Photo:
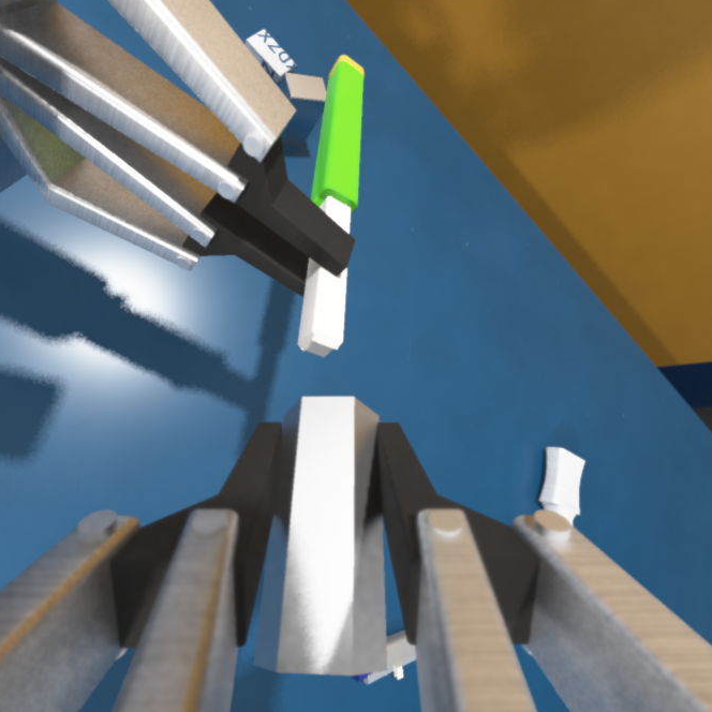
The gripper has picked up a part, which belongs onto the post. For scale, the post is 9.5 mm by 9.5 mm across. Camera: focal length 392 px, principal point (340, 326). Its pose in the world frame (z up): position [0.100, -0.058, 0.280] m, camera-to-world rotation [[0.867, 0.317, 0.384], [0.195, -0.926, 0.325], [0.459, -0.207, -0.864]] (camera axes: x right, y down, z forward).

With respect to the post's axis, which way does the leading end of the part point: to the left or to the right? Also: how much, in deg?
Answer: 1.4° left
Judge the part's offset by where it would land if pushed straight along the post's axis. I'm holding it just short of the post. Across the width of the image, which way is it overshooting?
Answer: To the right.
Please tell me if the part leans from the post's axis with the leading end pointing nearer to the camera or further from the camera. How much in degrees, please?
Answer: 2.8° further
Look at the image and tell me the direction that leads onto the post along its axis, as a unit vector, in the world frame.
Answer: [0.00, 0.96, -0.29]
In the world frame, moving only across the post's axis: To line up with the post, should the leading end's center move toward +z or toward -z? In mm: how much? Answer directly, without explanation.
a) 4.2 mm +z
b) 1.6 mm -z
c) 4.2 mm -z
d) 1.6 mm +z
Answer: c
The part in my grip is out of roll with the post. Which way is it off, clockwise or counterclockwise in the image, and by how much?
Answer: Counterclockwise, by 5.7°.
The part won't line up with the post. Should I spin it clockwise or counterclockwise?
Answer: Spin it 5.7° clockwise.
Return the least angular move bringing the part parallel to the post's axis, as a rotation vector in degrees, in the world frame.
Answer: [3, 0, 0]
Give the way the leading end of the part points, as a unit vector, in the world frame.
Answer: [0.00, 0.94, -0.34]
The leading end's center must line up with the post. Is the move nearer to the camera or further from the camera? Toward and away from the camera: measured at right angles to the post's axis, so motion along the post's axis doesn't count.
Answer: Further
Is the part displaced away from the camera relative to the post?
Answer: No
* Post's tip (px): (319, 349)
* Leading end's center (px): (331, 414)
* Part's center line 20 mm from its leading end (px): (327, 503)
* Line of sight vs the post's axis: 59.6°
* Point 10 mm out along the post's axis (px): (315, 382)
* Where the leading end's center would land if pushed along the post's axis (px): (335, 345)
